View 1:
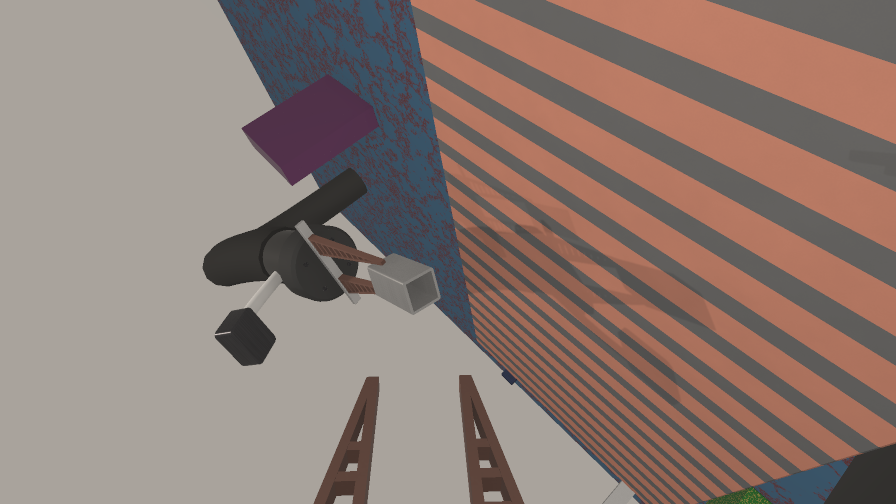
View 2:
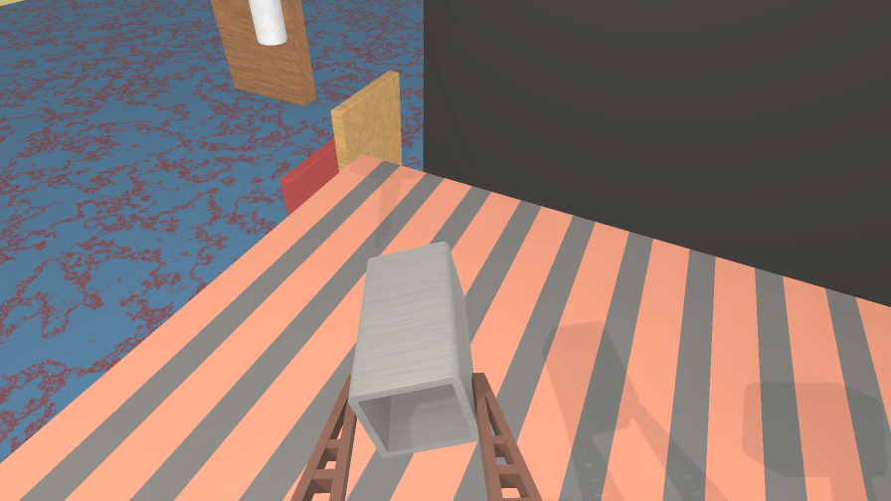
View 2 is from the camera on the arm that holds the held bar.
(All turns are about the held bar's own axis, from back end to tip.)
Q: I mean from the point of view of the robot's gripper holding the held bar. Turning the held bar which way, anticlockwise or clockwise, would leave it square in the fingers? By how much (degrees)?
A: Clockwise, 15.6 degrees
